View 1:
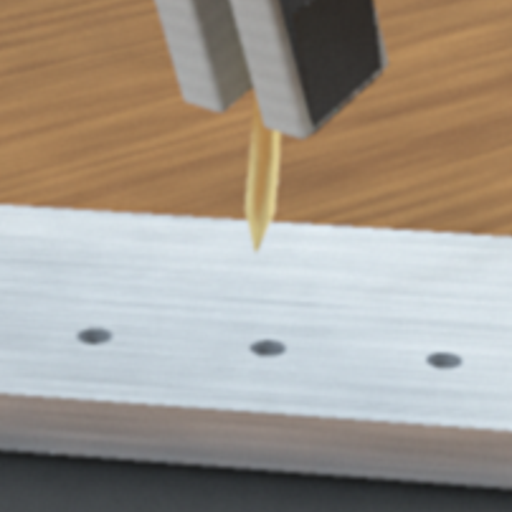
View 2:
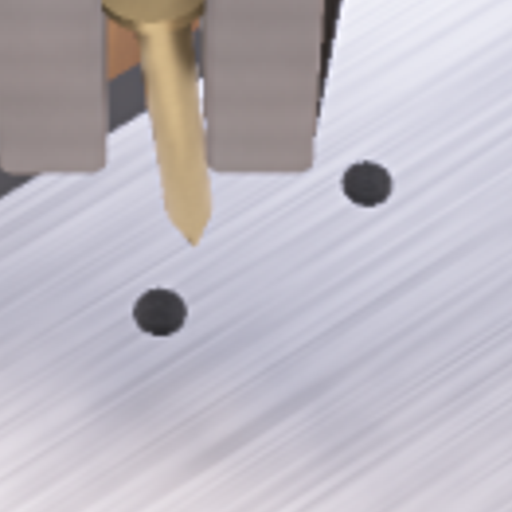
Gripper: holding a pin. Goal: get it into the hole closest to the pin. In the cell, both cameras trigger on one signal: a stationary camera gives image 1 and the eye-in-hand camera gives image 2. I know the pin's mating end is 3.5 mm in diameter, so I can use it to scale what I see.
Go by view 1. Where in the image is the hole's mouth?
[268, 348]
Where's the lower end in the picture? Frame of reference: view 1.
[256, 250]
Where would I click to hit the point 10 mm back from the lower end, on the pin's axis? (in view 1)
[263, 174]
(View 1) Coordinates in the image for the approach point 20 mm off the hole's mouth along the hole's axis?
[269, 193]
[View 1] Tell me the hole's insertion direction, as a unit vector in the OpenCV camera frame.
[-0.01, 0.95, 0.31]
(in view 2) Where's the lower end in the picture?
[194, 244]
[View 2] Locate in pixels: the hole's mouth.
[160, 312]
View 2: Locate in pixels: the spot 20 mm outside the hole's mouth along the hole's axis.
[154, 169]
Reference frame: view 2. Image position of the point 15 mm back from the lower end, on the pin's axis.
[177, 130]
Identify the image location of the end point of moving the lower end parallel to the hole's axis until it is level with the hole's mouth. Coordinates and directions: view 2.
[194, 321]
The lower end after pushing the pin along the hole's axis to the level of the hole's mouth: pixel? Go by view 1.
[255, 338]
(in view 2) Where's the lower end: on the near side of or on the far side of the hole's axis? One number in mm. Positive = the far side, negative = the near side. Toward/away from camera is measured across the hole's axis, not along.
-0.8
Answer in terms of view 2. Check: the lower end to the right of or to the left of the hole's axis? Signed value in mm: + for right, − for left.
+2.8
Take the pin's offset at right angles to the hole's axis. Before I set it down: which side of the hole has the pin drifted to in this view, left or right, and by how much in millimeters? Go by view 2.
Right, 2.8 millimeters
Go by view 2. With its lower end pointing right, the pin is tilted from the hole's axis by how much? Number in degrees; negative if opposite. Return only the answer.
+4
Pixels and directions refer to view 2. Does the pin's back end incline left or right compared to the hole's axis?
Left
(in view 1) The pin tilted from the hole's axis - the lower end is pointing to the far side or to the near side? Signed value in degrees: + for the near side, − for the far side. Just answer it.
-2
